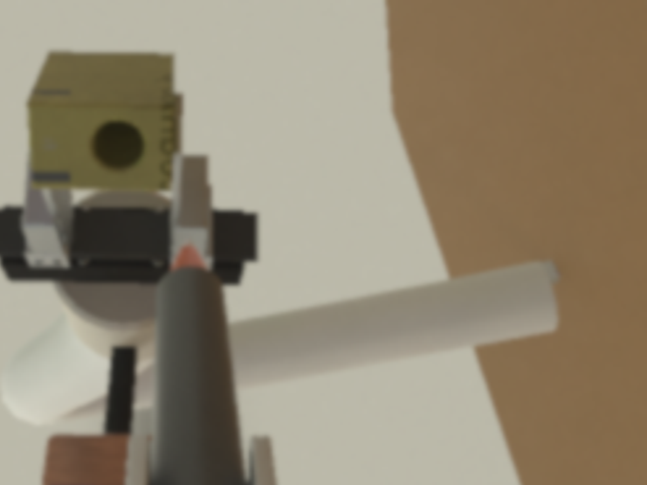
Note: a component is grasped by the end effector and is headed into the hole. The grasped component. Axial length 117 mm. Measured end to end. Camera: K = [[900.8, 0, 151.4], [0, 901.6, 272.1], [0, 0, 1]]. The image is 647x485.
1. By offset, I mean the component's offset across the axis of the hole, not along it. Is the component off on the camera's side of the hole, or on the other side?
the camera's side
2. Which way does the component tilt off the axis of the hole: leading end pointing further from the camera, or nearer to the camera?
further
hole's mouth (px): (118, 145)
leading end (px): (187, 241)
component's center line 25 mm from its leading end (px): (189, 287)
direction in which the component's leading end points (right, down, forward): [0.02, -0.44, 0.90]
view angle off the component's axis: 24°
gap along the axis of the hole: 64 mm
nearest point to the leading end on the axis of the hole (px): (102, 244)
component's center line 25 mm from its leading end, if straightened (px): (188, 294)
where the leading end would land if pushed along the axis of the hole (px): (186, 142)
